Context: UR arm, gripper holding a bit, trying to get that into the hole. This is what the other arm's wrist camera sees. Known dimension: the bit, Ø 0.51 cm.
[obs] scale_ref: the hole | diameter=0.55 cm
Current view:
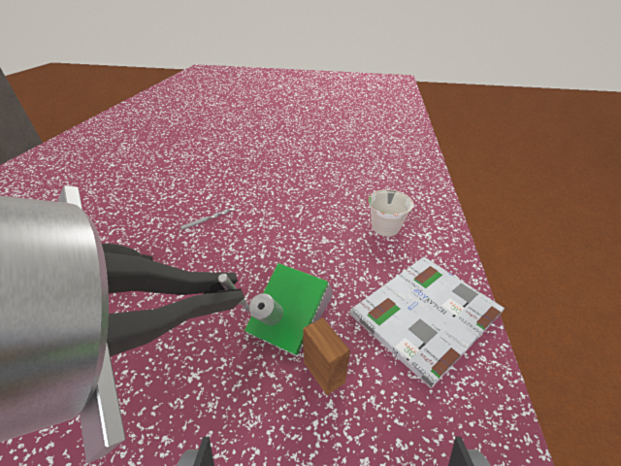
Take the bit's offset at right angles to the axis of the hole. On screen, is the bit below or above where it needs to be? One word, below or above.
below
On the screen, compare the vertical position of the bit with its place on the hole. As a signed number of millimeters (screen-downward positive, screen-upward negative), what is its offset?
+3.3 mm
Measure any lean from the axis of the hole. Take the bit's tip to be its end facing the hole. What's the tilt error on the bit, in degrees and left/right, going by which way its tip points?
10° left
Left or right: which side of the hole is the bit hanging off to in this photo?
left
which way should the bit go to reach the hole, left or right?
right
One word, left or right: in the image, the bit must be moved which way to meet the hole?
right
